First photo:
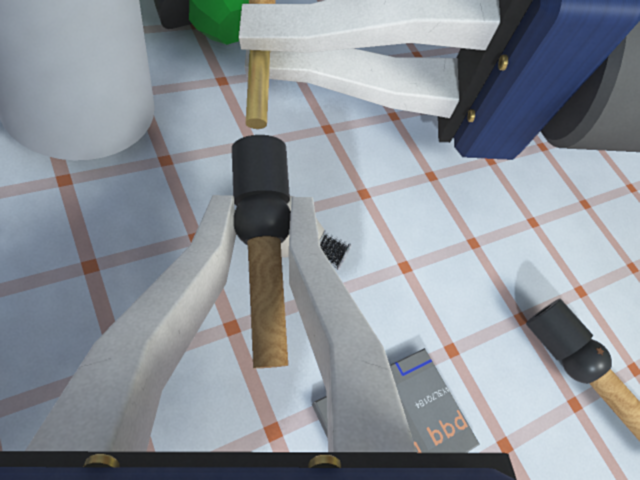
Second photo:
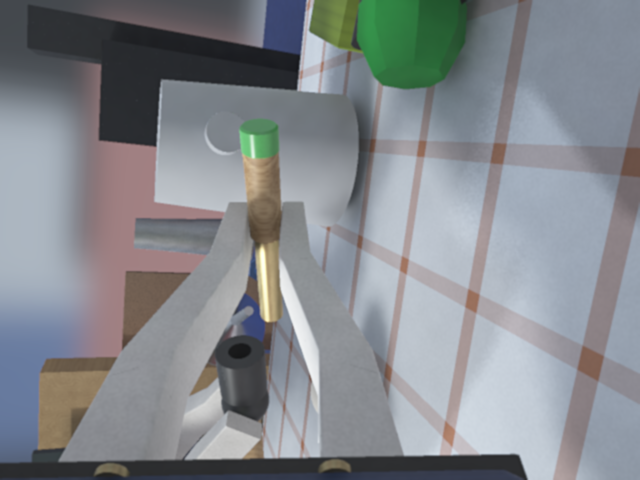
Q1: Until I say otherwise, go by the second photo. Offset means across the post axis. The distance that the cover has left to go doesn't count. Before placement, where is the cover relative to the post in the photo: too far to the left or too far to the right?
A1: It's too far to the left.

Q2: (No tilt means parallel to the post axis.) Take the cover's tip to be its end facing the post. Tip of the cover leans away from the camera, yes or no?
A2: Yes

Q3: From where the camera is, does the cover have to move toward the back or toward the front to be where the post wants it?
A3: back

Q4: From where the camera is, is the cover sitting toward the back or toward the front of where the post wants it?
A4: front

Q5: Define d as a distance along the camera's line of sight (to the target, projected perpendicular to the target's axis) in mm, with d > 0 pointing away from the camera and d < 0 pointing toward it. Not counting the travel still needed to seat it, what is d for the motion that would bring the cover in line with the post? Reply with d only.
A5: 0.8
